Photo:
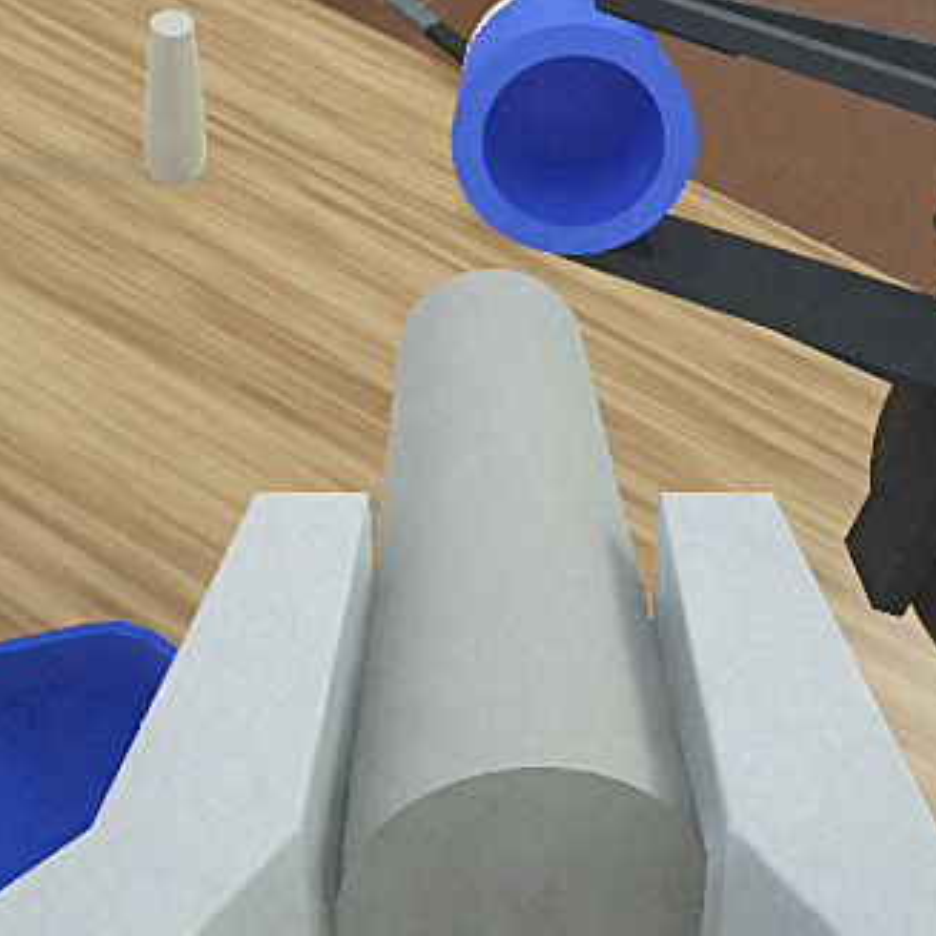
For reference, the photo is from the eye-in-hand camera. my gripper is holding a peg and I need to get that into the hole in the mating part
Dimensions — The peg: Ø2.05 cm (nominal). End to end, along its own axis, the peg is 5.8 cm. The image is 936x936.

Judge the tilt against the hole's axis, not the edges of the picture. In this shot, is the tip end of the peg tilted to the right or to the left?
It's tilted to the left.
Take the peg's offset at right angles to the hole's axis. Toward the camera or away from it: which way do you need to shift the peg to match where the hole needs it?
Toward
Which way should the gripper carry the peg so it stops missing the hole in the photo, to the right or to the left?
It should carry it to the right.
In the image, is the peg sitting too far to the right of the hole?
No
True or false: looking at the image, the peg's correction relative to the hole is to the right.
True
